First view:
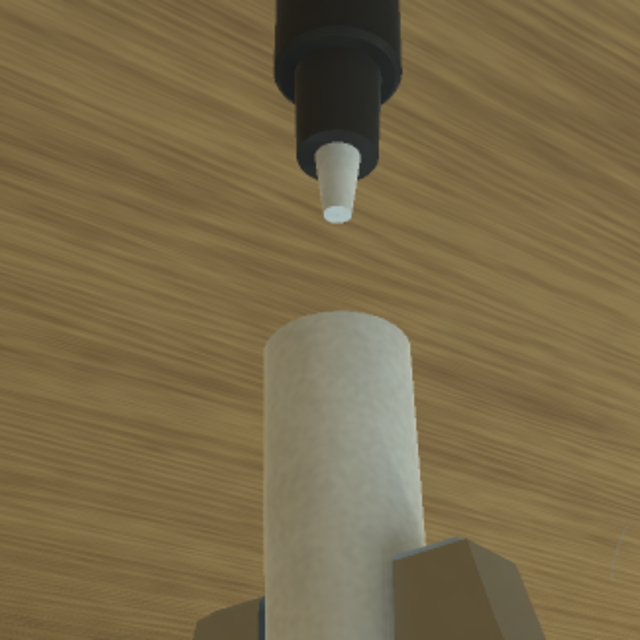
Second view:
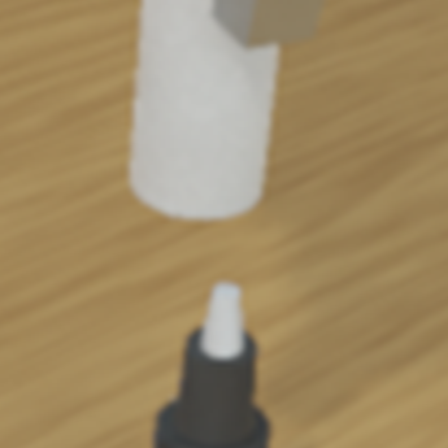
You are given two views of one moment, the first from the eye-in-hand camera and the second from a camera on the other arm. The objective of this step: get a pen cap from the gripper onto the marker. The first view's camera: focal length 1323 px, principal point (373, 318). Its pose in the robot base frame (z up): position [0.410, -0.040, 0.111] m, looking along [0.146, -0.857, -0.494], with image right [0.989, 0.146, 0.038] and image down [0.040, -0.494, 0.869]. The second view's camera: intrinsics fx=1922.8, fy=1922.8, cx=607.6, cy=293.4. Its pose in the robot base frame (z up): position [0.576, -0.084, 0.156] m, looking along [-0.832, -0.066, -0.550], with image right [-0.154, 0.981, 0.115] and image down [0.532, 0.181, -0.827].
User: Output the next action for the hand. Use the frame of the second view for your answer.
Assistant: Swing the pen cap's rear end 2 degrees farther from the camera, pivoting on its leading end. Move the pen cap 4 mm right and 1 mm closer to the camera. Then push it straight on.
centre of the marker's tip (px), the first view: (337, 214)
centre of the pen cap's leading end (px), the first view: (337, 350)
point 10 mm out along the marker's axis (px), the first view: (337, 310)
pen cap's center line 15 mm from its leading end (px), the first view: (343, 511)
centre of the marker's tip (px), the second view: (226, 291)
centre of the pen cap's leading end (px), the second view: (196, 185)
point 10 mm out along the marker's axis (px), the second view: (235, 205)
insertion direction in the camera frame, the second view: [-0.19, 0.83, 0.52]
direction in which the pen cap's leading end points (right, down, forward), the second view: [-0.20, 0.81, 0.55]
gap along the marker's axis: 11 mm
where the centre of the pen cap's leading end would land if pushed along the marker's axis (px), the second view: (187, 284)
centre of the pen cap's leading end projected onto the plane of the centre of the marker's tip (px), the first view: (337, 241)

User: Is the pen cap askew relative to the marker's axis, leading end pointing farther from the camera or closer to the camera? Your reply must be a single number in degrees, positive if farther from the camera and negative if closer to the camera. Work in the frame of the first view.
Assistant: +1
